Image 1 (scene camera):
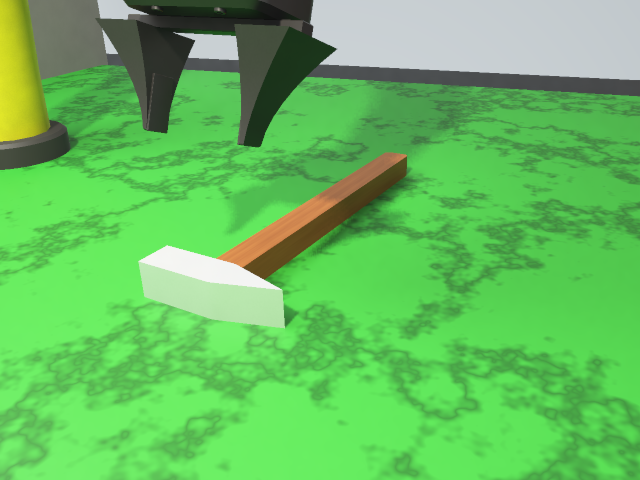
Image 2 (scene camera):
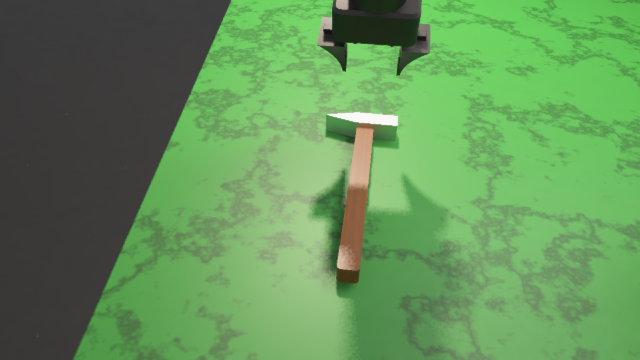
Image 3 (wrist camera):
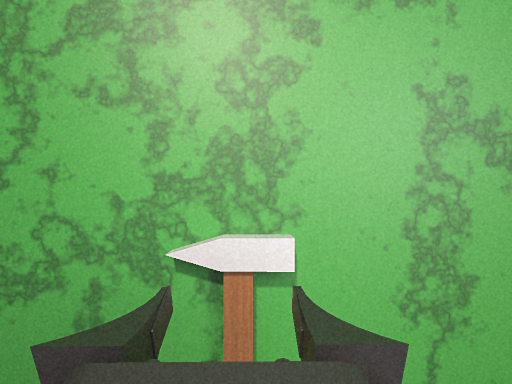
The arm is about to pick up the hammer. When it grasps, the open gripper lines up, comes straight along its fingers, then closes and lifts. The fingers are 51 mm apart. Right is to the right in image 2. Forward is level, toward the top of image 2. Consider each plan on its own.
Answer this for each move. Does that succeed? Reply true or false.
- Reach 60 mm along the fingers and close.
false
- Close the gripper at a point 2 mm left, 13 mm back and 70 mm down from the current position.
true
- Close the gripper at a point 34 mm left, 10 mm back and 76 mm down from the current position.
false
